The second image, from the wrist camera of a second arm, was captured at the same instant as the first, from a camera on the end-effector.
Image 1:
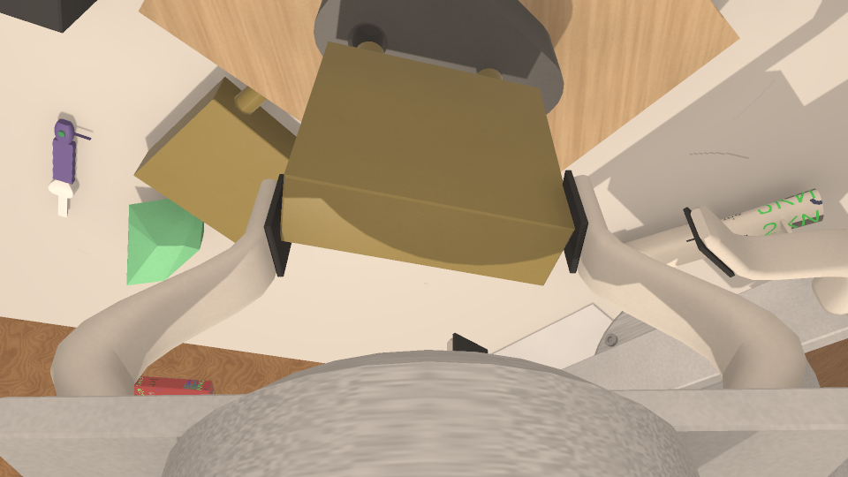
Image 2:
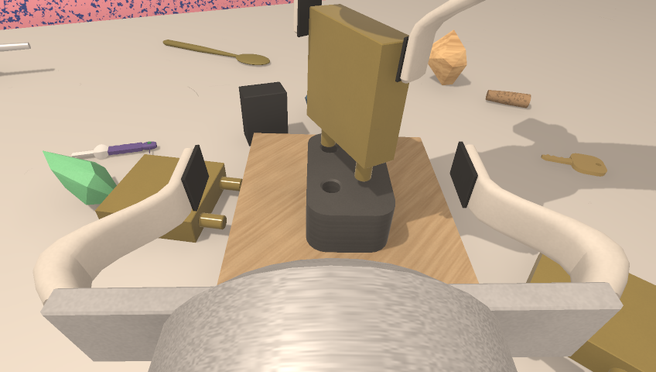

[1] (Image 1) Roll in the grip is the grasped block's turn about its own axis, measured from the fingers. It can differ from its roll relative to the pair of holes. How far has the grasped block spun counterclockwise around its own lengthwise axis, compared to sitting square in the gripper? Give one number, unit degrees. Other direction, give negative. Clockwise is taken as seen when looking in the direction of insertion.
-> -13.4
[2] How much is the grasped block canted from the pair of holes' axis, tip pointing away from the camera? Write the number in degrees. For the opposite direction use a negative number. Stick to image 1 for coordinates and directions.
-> 1.1
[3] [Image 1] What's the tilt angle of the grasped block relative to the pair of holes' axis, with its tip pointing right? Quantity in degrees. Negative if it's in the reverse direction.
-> 0.5
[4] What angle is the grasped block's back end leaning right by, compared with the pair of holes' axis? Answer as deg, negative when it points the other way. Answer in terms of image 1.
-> -0.5
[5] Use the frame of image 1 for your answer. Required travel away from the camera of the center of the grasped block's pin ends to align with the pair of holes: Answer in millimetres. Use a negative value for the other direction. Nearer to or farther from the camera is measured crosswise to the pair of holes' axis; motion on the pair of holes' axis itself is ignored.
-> 6
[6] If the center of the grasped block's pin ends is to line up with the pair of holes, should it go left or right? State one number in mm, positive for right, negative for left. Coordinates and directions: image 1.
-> -5
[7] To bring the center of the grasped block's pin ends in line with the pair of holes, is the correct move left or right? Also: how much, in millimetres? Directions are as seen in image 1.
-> Left, 5 mm
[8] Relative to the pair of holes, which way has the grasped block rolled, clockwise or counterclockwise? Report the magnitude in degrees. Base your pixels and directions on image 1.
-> Counterclockwise, 28.8 degrees
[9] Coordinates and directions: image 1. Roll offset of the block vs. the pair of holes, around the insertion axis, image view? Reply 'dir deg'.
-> ccw 28.8
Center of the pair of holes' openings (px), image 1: [413, 79]
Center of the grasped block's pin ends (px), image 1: [429, 68]
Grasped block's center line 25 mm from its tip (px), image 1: [428, 114]
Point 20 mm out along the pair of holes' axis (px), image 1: [412, 115]
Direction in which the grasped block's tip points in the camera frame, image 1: [0.02, -0.69, 0.73]
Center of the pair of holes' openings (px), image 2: [330, 165]
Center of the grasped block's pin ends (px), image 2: [344, 159]
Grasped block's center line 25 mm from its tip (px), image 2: [348, 118]
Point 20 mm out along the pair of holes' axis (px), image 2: [332, 133]
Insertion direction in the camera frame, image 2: [-0.05, 0.77, 0.64]
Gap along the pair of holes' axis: 4 mm
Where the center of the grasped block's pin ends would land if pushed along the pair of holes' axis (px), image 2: [343, 165]
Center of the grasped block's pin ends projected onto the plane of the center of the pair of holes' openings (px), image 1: [430, 61]
